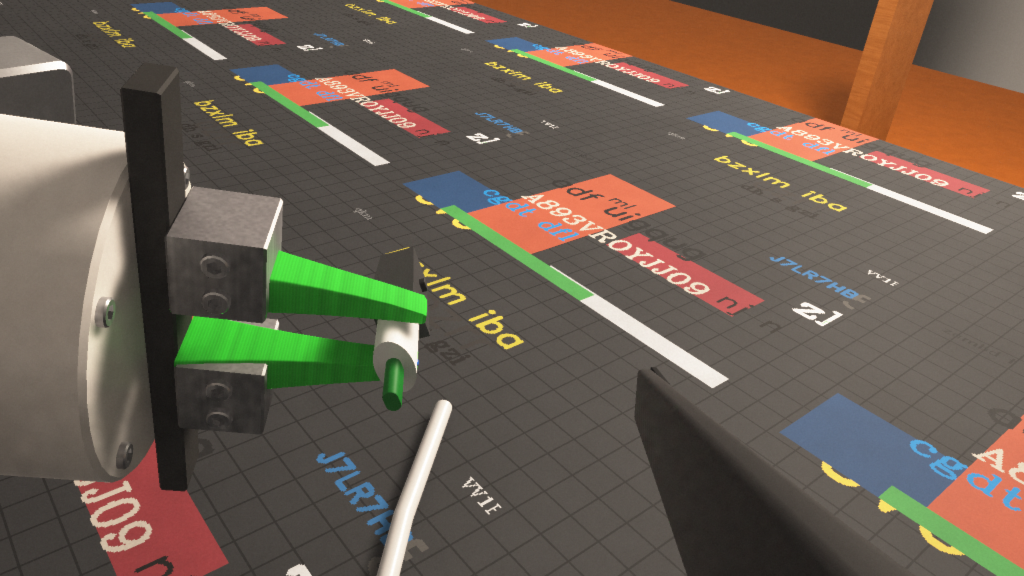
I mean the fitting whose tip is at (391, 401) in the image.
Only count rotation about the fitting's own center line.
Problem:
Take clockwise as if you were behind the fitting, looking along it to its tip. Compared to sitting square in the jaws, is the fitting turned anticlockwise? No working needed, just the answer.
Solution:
No
